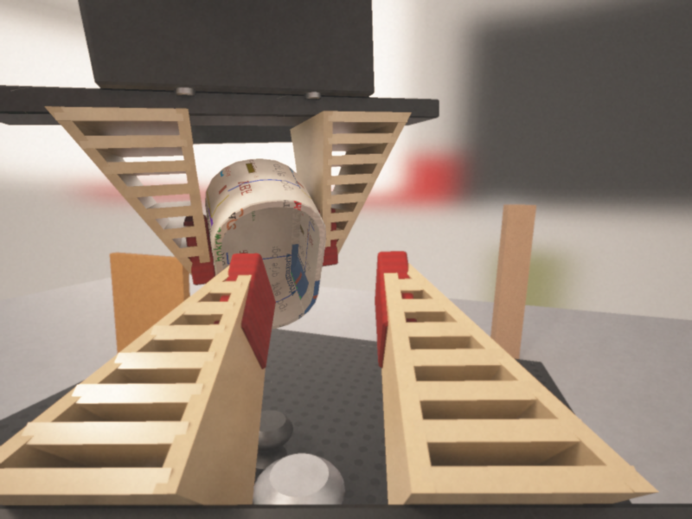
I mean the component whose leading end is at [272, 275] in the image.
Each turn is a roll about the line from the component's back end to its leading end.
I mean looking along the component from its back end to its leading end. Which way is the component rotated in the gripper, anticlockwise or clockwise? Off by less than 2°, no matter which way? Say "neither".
neither
